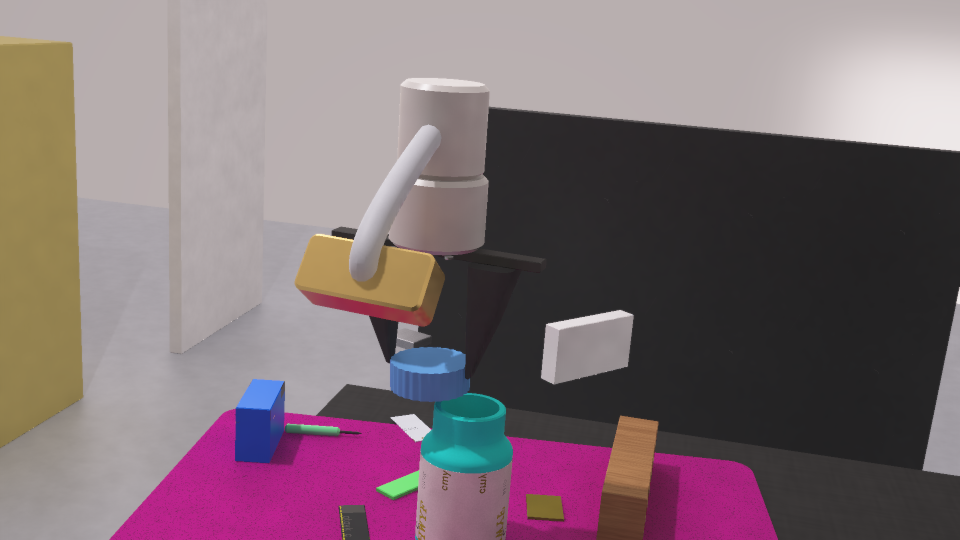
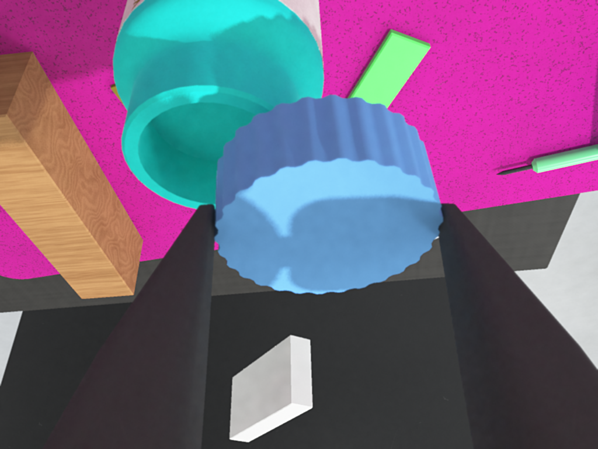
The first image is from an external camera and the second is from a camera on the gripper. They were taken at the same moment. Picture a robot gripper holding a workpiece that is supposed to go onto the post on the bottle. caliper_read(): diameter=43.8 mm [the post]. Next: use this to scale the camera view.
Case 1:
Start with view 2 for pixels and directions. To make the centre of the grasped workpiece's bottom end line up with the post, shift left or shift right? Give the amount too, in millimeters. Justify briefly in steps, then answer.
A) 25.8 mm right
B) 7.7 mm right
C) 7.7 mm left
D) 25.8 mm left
Leading end at (321, 176), post at (213, 158)
Gap along the axis ≈ 8.0 mm
Pushed straight on, it lands at (320, 151)
Its miss has a component of 106.6 px right
Scale that way ≈ 4.13 px/mm
Offset = 106.6 / 4.13 = 25.8 mm
So: D
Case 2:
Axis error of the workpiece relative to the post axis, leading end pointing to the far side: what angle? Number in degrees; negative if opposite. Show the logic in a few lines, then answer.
Leading end at (321, 176)
10 mm back along its center line: (325, 210)
If it were straight, that would be at (323, 210)
The difference has a component of 0.3 px to the near side
At about 2.78 px/mm, that's 0.3 / 2.78 = 0.1 mm
Its back end leans asin(0.1 / 10) = 1° that way, so its leading end points to the far side
So: 1
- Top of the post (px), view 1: (470, 406)
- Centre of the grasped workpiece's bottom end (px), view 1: (430, 386)
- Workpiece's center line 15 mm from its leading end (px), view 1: (430, 363)
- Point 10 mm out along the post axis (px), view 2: (210, 190)
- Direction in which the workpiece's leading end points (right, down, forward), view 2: [-0.07, -0.80, 0.60]
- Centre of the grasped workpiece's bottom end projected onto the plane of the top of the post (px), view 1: (429, 399)
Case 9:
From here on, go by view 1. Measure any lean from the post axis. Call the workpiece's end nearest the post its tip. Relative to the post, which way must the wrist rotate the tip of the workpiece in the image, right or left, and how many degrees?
Left, 3 degrees
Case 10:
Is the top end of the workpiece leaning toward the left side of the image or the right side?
Left side
